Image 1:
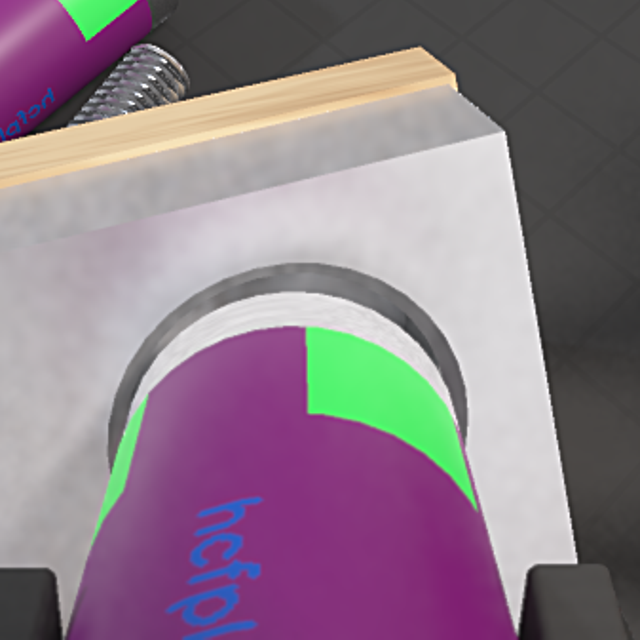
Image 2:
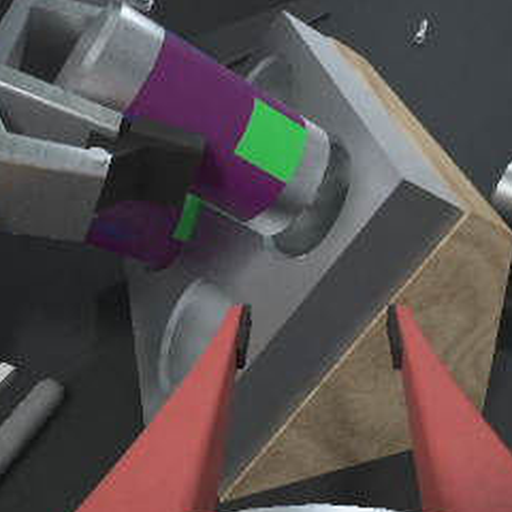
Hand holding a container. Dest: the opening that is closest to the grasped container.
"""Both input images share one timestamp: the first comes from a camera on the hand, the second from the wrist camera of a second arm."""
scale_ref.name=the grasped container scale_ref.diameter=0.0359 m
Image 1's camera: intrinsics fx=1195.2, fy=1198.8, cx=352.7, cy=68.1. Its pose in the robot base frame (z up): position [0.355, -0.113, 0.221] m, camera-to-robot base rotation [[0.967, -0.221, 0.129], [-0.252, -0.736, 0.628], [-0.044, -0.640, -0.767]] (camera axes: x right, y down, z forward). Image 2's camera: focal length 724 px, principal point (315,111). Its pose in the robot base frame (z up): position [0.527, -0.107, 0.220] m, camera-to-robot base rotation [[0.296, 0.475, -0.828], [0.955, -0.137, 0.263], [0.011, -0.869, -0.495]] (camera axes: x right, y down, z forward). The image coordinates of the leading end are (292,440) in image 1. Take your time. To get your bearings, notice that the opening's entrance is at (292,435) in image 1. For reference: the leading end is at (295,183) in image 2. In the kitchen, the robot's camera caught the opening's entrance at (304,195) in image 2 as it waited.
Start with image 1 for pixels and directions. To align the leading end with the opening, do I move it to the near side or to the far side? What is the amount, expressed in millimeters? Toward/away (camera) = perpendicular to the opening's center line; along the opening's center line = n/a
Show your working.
Image 1: leading end at (292,440), opening at (292,435)
Image 2: leading end at (295,183), opening at (304,195)
Let g be the gap along the axis, d the offset away from image 1's camera, and s the offset to the right in image 1
s ≈ -0.1 mm
In image 1 it looks 0.5 mm out along the axis: 0.49 g + 0.87 d = 0.5
In image 2 it looks 3.9 mm out along the axis: 0.84 g + 0.2 d - 0.5 s = 3.9
Solving: g = 5.1 mm, d = -2.3 mm
=> 2.3 mm to the far side
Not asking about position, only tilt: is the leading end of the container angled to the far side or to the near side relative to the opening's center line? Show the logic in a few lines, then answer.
If it were straight, the container would be seen about 29° from end-on
It's seen about 28° from end-on
Its tail end leans 29 - 28 = 1° to the near side, so its leading end points to the far side
=> Far side
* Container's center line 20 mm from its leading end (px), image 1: (292,547)
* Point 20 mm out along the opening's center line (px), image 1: (318,536)
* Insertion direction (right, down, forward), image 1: [-0.17, -0.20, 0.96]
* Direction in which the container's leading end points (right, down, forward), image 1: [-0.05, -0.19, 0.98]
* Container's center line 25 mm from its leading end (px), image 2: (227,143)
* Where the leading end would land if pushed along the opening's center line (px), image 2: (308,189)
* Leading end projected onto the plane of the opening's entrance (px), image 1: (287,418)
